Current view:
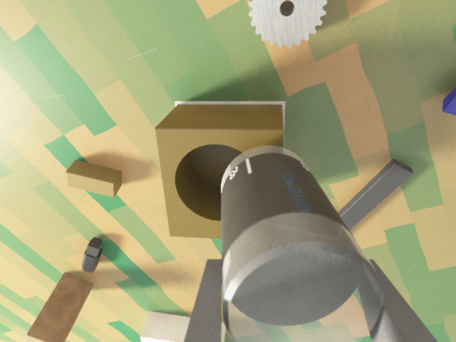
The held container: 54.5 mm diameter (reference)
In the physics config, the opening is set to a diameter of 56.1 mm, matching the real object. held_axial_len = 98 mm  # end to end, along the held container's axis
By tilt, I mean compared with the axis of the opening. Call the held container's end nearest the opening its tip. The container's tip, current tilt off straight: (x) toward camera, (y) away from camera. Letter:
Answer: y

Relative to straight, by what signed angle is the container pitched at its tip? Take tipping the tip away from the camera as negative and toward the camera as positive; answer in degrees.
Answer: -6°

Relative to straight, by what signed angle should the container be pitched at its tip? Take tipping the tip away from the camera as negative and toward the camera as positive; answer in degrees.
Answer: +6°

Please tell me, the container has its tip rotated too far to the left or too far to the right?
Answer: Too far to the left.

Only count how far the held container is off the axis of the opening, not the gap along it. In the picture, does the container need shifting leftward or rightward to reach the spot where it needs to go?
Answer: It needs shifting leftward.

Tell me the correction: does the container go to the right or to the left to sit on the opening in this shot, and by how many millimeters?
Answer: To the left, 29.7 millimeters

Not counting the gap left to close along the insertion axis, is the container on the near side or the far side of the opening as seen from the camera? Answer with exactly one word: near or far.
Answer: near

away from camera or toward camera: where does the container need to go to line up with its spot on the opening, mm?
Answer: away from camera, 8.2 mm
